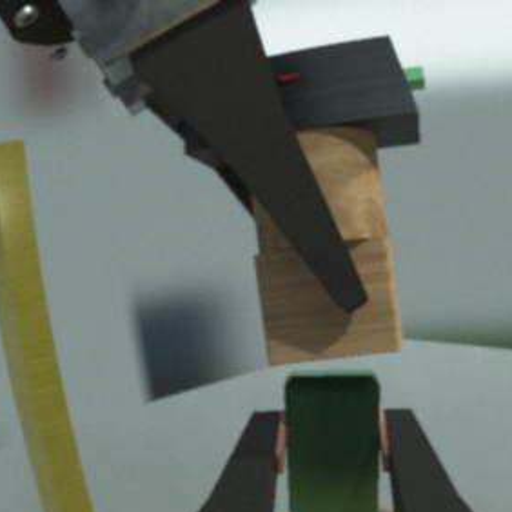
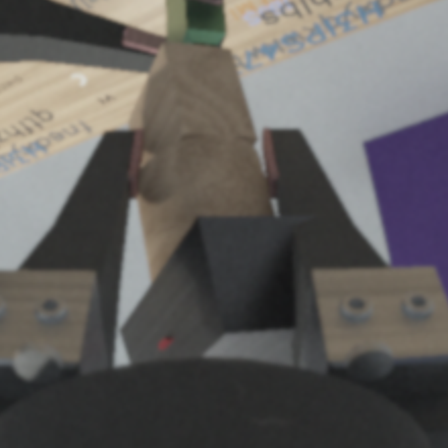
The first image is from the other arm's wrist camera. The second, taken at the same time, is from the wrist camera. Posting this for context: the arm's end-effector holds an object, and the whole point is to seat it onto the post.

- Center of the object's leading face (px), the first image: (338, 354)
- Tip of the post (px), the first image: (331, 372)
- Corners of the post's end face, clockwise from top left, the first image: (293, 370), (369, 369), (370, 374), (292, 375)
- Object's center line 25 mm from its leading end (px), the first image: (323, 244)
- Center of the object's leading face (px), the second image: (177, 87)
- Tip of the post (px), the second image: (196, 66)
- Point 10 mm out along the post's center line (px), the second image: (199, 102)
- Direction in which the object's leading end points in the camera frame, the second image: [-0.18, -0.83, 0.53]
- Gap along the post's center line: 5.1 mm
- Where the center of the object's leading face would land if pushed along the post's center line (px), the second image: (176, 68)
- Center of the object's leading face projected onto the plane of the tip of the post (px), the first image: (338, 376)

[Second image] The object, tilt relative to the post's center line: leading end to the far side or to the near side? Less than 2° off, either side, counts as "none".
Far side

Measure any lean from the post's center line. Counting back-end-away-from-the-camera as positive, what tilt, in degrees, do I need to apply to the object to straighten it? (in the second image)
5 degrees

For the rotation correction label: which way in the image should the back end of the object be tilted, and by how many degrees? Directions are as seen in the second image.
Left, 8°

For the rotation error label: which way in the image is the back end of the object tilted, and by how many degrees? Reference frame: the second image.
Right, 8°

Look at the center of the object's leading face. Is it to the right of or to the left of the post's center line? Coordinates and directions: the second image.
Left

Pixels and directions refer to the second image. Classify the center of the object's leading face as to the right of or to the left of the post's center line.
Left

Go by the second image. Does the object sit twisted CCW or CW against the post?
It sits twisted 8° CW.

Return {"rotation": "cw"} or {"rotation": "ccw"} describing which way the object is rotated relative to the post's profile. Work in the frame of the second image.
{"rotation": "cw"}

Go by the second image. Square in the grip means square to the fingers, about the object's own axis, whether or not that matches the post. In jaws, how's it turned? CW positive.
+21°

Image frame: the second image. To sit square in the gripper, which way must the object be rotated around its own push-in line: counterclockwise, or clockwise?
It must be rotated counterclockwise, by 21 degrees.
